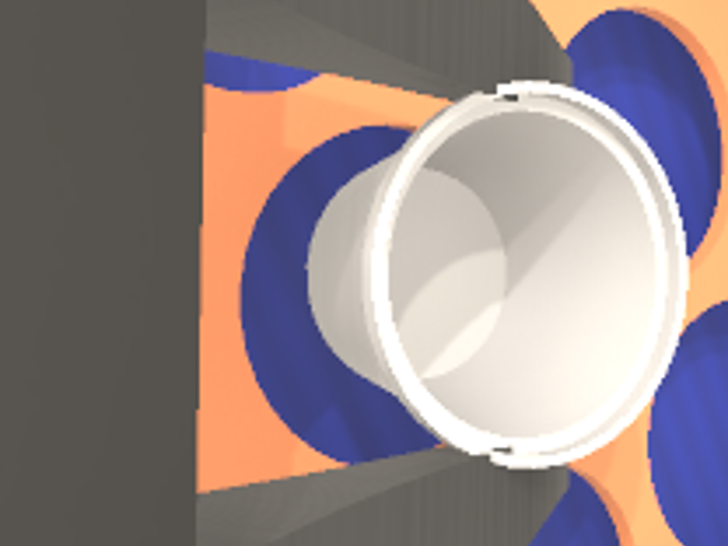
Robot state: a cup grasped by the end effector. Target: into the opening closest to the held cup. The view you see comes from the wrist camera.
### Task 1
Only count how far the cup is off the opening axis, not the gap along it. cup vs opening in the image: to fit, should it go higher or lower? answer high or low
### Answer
low

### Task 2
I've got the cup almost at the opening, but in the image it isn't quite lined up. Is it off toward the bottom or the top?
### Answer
top

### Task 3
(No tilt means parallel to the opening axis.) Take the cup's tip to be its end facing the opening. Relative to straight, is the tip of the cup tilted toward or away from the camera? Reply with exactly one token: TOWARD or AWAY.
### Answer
AWAY

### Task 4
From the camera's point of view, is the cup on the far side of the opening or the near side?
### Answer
The far side

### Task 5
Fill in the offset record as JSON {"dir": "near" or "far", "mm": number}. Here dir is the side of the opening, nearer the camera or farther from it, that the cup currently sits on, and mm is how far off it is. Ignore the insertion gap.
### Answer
{"dir": "far", "mm": 1}
